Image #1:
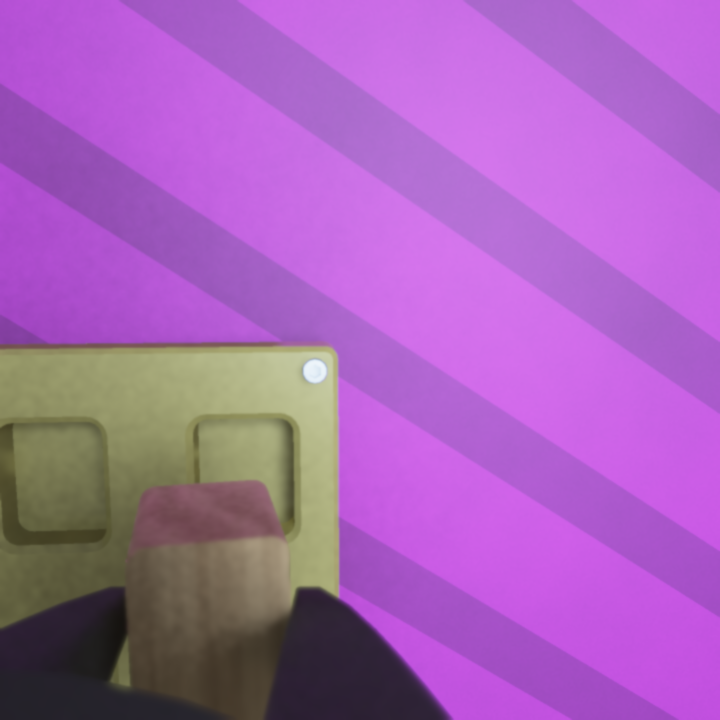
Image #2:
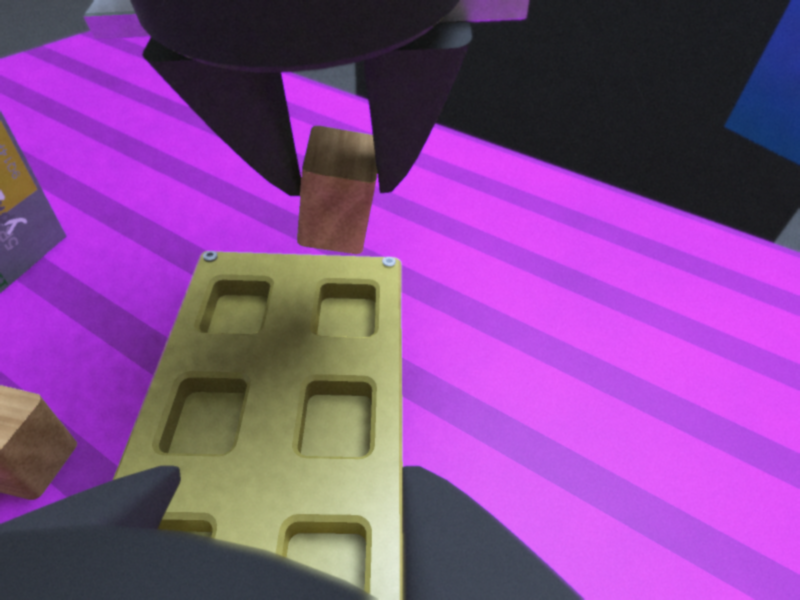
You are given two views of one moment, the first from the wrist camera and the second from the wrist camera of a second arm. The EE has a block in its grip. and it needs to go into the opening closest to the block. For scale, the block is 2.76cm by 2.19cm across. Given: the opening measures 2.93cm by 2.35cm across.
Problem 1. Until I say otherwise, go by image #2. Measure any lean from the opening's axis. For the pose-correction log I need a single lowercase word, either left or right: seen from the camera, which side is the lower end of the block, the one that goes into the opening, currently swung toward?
left

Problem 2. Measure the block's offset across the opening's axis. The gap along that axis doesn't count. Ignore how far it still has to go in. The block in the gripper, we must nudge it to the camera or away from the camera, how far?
Away from the camera, 1.0 mm.

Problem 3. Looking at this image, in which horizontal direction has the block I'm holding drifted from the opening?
To the left.

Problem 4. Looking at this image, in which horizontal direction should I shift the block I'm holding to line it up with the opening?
To the right.
